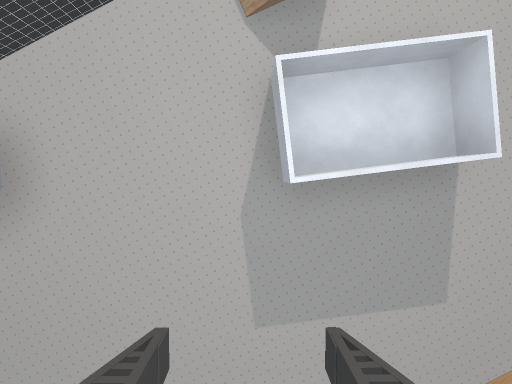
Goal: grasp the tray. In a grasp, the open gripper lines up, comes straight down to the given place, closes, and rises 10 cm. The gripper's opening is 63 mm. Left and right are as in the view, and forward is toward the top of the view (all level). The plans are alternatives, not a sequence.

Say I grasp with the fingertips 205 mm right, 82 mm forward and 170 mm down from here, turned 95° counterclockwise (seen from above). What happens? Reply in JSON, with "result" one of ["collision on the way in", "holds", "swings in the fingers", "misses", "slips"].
{"result": "collision on the way in"}

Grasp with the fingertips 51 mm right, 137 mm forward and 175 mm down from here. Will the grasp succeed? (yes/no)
yes

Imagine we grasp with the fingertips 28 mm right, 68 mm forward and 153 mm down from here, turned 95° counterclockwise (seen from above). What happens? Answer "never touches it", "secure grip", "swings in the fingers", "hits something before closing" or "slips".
hits something before closing

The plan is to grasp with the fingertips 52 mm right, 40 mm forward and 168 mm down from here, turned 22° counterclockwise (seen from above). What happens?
The fingers miss it, and close on air.

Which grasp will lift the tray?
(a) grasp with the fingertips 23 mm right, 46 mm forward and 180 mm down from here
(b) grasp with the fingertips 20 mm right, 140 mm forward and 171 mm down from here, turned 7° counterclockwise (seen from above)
(b)

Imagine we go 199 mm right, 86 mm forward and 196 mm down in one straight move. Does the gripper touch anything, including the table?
Yes

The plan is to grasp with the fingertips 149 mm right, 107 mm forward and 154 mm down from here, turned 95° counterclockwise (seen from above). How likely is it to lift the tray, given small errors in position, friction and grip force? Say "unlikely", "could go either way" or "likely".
could go either way
